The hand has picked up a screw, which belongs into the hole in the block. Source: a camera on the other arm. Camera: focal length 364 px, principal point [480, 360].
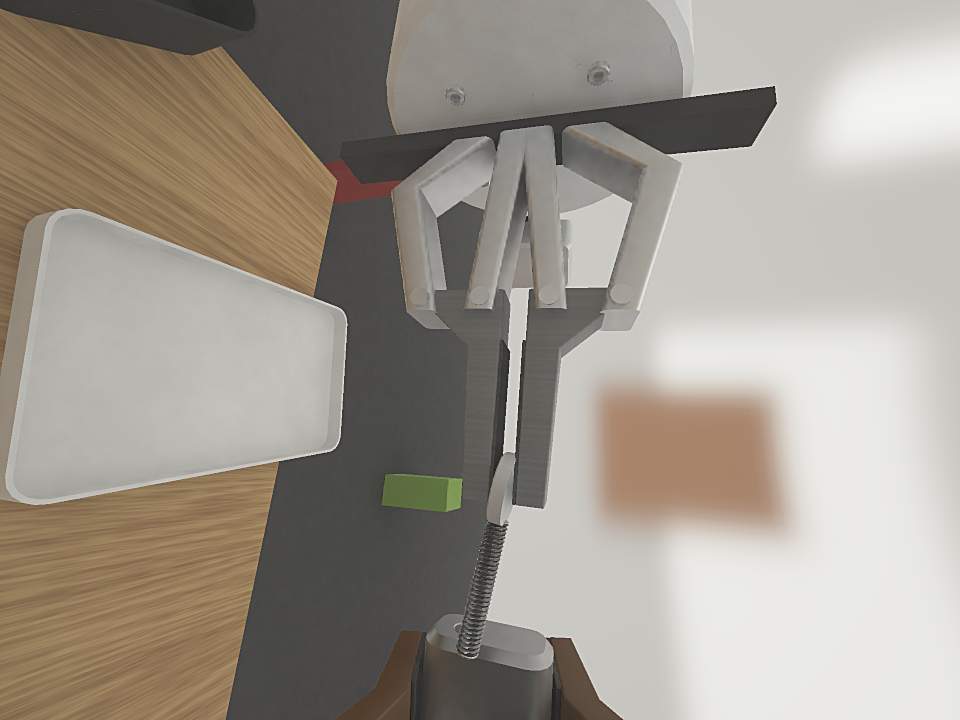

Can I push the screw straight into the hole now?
No. Tilt the screw's rear end 10° left, pivoting on its tip. Shift the screw 1 mm left and 13 mm away from the camera. Then push it straight in.
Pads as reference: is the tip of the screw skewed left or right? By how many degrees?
10° left
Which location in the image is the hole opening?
[465, 628]
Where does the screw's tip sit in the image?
[466, 652]
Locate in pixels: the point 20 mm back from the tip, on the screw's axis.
[490, 550]
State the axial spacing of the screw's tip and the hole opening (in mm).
1
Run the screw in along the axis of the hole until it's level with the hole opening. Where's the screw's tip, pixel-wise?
[465, 659]
